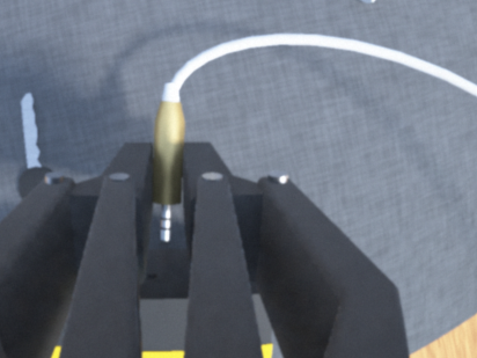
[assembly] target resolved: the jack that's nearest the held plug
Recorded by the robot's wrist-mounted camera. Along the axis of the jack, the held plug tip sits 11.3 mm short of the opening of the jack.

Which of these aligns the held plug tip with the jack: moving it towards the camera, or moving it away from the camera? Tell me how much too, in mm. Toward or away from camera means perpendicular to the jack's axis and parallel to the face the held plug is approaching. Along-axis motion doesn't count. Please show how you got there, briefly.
Tip at [165, 240], jack at [151, 276]
Gap along the axis ≈ 11.3 mm
Pushed straight in, it lands at [165, 269]
Its miss has a component of 6.6 px away from the camera
Scale that way ≈ 1.11 px/mm
Offset = 6.6 / 1.11 = 5.9 mm
Final answer: 5.9 mm towards

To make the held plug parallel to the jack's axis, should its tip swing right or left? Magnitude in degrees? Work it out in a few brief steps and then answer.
Tip at [165, 240]
30 mm back along its center line: [168, 155]
If it were straight, that would be at [164, 155]
The difference has a component of 4.3 px right
At about 2.95 px/mm, that's 4.3 / 2.95 = 1.5 mm
Its tail end leans asin(1.5 / 30) = 3° that way, so its tip points left
Final answer: 3° right

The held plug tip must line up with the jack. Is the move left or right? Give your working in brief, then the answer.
Tip at [165, 240], jack at [151, 276]
Gap along the axis ≈ 11.3 mm
Pushed straight in, it lands at [165, 269]
Its miss has a component of 14.3 px right
Scale that way ≈ 2.87 px/mm
Offset = 14.3 / 2.87 = 5.0 mm
Final answer: left

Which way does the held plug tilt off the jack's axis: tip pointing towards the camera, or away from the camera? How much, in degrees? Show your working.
If it were straight, the held plug would be seen about 72° from end-on
It's seen about 72° from end-on
Its tail end leans 72 - 72 = 0°
Final answer: 0°

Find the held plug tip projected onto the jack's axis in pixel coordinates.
[150, 245]
